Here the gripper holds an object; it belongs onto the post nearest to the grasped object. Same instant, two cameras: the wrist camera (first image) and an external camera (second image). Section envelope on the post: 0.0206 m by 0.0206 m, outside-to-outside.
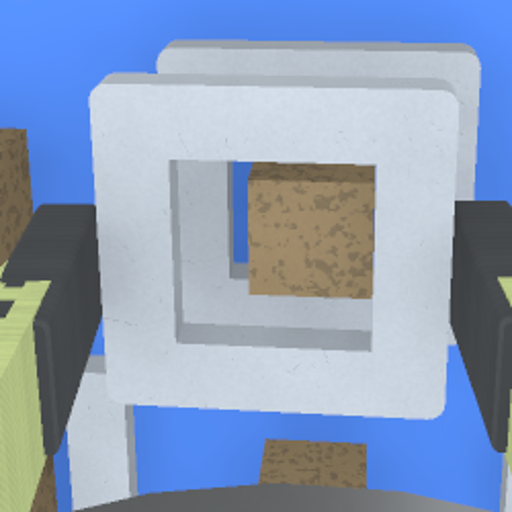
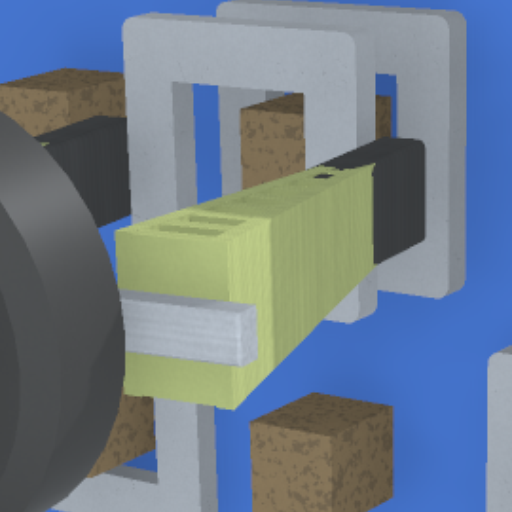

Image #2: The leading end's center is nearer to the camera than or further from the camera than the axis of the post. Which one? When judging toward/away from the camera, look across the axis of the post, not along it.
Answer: further

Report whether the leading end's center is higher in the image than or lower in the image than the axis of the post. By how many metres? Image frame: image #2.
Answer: 0.002 m higher

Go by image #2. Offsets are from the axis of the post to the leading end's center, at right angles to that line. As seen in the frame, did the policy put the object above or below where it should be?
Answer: Above

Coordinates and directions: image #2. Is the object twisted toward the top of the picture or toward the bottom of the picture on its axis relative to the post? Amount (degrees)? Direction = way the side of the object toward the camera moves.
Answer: 0°

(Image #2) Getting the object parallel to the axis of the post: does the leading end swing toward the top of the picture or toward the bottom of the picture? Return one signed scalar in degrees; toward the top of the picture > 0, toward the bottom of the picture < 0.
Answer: 0

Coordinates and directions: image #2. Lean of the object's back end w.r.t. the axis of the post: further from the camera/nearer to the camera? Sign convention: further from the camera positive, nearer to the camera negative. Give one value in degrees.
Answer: 0

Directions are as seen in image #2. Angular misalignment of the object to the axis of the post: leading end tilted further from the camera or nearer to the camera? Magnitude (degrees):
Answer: 0°
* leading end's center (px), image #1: (276, 239)
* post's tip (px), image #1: (310, 240)
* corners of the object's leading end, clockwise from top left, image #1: (99, 71), (456, 78), (441, 396), (117, 381)
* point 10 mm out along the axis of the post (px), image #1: (306, 267)
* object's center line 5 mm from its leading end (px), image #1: (273, 252)
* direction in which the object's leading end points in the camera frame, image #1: [0.10, -0.29, 0.95]
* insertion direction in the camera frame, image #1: [0.09, -0.29, 0.95]
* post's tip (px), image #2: (283, 165)
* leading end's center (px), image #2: (259, 162)
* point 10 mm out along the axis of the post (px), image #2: (253, 174)
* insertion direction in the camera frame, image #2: [0.61, -0.34, 0.72]
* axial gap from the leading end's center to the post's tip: 0.000 m
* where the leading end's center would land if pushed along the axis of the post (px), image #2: (259, 162)
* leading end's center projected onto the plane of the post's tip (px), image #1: (276, 238)
